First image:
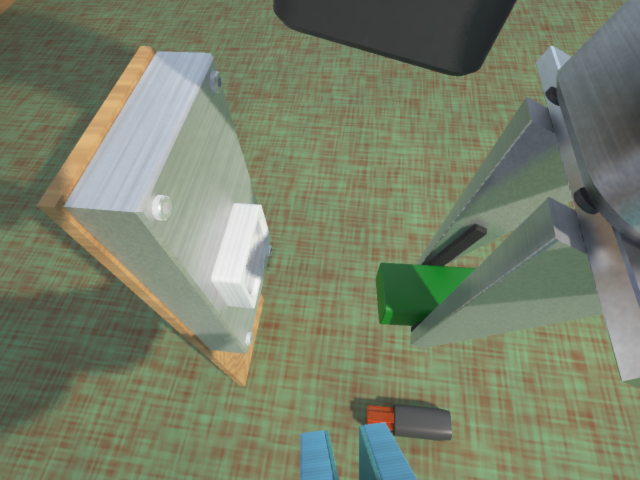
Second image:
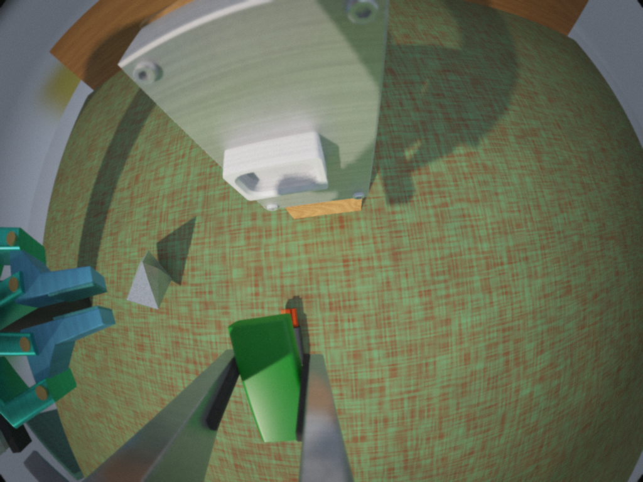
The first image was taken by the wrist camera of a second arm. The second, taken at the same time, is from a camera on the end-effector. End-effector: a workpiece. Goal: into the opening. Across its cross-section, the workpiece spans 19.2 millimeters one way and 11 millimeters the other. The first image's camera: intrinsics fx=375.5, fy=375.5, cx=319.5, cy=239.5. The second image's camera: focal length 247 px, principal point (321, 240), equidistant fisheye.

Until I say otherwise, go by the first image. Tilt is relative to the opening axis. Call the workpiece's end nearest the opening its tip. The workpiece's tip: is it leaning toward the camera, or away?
toward
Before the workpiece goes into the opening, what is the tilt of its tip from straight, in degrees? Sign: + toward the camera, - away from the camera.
+7°
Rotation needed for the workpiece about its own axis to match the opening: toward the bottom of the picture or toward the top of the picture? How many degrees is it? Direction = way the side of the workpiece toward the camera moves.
Down, 7 degrees
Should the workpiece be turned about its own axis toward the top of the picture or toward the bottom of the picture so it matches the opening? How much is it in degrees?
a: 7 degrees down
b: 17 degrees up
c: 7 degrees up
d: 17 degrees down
a
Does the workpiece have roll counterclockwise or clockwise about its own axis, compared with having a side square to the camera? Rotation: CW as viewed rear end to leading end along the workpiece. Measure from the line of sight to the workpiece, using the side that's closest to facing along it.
Clockwise
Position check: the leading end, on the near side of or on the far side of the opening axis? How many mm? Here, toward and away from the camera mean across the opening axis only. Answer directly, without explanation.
Near side, 4 mm
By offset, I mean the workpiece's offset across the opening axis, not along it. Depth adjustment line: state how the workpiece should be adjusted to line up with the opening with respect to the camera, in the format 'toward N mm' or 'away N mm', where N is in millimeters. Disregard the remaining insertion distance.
away 4 mm
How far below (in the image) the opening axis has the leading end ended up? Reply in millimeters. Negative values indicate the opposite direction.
9
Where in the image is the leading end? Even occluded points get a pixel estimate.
(379, 292)
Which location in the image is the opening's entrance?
(257, 257)
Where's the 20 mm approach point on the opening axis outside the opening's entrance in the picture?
(311, 261)
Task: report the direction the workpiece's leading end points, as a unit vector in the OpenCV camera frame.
[-1.00, -0.06, -0.03]
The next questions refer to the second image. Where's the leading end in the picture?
(259, 319)
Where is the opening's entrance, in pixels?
(278, 182)
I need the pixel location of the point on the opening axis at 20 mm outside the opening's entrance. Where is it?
(281, 239)
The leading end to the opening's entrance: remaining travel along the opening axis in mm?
45 mm
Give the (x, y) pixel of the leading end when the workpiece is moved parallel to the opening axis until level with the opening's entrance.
(253, 187)
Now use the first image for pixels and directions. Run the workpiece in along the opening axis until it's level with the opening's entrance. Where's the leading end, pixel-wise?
(251, 280)
